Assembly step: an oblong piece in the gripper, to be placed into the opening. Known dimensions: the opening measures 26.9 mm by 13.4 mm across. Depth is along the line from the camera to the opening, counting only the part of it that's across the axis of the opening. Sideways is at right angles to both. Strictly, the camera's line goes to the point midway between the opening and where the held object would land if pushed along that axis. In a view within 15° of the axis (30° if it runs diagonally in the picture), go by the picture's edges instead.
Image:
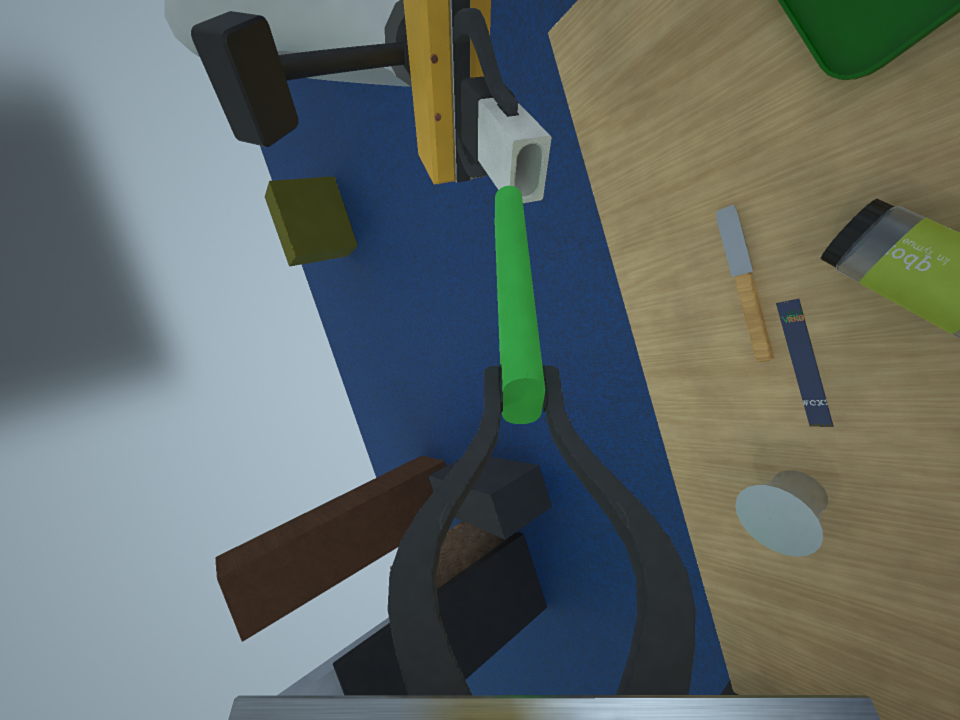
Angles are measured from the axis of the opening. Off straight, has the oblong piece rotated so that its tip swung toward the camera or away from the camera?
Away from the camera

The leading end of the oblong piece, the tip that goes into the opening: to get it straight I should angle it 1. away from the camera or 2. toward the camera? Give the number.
2

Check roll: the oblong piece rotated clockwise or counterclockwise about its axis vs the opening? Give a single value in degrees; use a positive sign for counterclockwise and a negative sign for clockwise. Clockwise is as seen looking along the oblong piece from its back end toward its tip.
1.8

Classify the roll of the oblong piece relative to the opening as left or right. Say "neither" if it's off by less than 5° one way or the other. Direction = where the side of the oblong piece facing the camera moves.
neither

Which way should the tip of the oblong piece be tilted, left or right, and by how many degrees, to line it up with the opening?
Left, 14.5 degrees

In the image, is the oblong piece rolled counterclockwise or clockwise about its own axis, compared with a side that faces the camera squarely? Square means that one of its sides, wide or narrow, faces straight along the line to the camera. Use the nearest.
clockwise
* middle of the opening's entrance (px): (528, 172)
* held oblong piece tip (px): (508, 211)
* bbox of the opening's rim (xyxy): [515, 144, 543, 197]
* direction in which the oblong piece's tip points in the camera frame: [0.00, -0.77, 0.64]
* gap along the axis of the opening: 14 mm
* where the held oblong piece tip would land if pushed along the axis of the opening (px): (498, 196)
